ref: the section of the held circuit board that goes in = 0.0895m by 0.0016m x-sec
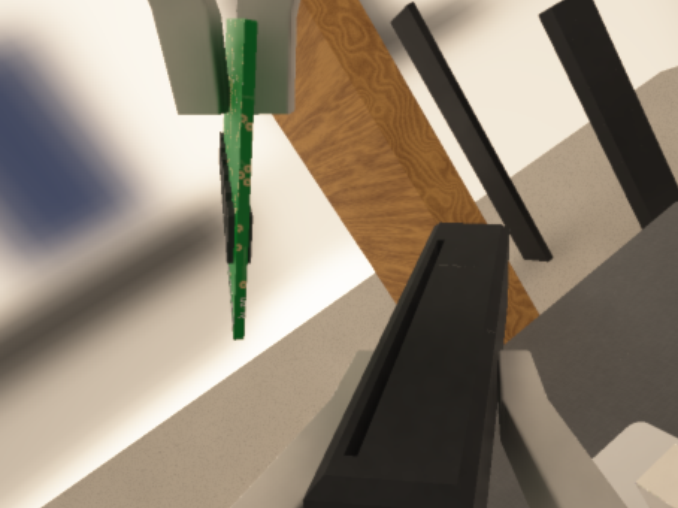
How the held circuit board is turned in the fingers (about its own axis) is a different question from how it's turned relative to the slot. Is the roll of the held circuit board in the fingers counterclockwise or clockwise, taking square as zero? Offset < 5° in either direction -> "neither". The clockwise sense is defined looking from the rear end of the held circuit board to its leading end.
Counterclockwise
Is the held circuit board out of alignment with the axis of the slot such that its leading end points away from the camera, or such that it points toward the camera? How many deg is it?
Toward, 2°
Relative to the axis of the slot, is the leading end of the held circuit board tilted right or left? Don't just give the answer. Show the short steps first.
Leading end at [229, 245]
30 mm back along its center line: [234, 106]
If it were straight, that would be at [205, 105]
The difference has a component of 27.8 px right
At about 5.32 px/mm, that's 27.8 / 5.32 = 5.2 mm
Its rear end leans asin(5.2 / 30) = 10° that way, so its leading end points left
=> Left
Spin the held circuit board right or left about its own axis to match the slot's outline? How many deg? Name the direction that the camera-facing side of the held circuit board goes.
Left, 28°
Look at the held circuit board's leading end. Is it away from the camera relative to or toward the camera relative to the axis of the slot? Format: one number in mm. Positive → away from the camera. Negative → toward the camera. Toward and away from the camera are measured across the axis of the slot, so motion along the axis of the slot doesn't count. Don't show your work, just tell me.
+16.3
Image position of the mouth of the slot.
[410, 313]
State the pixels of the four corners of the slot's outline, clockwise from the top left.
[436, 241], [443, 242], [360, 448], [346, 447]
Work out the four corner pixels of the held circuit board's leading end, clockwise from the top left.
[221, 195], [227, 195], [243, 334], [232, 334]
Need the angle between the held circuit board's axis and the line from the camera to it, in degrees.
71°
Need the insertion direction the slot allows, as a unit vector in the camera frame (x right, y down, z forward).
[0.00, 0.92, 0.39]
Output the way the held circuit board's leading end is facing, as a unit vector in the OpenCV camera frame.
[-0.16, 0.94, 0.31]
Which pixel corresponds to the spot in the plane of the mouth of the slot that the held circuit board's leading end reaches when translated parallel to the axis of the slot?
[239, 302]
